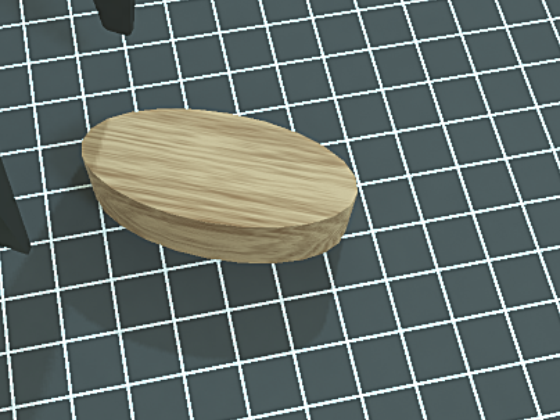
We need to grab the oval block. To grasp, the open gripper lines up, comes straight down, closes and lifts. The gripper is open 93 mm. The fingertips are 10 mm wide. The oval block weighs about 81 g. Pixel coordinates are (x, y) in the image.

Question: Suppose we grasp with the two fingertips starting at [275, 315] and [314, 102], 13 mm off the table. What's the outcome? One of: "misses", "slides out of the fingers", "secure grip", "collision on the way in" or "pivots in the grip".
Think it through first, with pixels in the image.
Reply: Way in: clear.
The fingers overlap it by 24 mm from their tips.
Width at the pads: 40 mm
Once gripped, the pads press on it about 10° from head-on.
Weight: about 81 g
Center of mass: [219, 187], 30 mm horizontally from the middle of where it's gripped
The pads can hold that.
Answer: secure grip
